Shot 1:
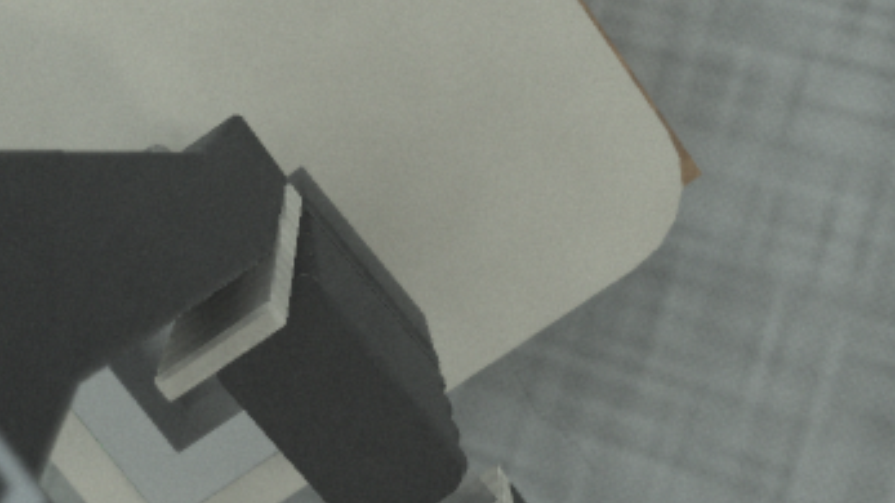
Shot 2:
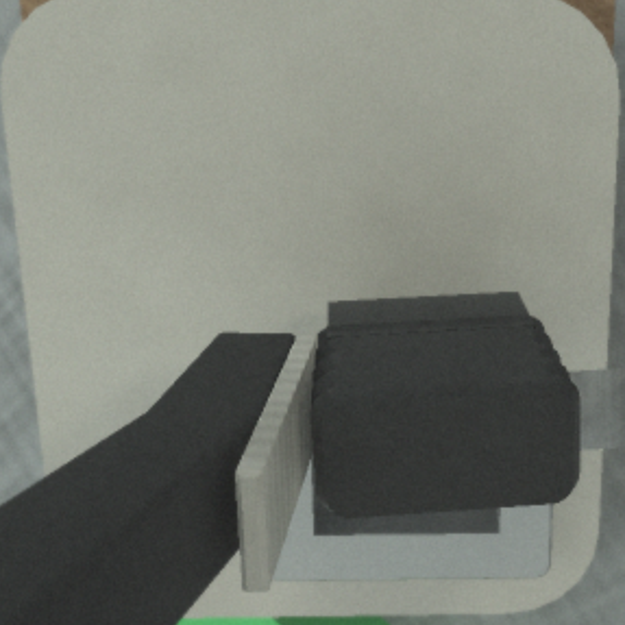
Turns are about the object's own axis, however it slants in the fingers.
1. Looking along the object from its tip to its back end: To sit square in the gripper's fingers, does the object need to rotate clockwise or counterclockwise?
counterclockwise

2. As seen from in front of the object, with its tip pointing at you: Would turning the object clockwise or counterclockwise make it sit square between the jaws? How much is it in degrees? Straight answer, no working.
2.0° counterclockwise

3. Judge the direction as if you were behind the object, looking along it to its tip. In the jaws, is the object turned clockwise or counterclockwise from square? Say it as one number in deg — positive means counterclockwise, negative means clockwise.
2.0
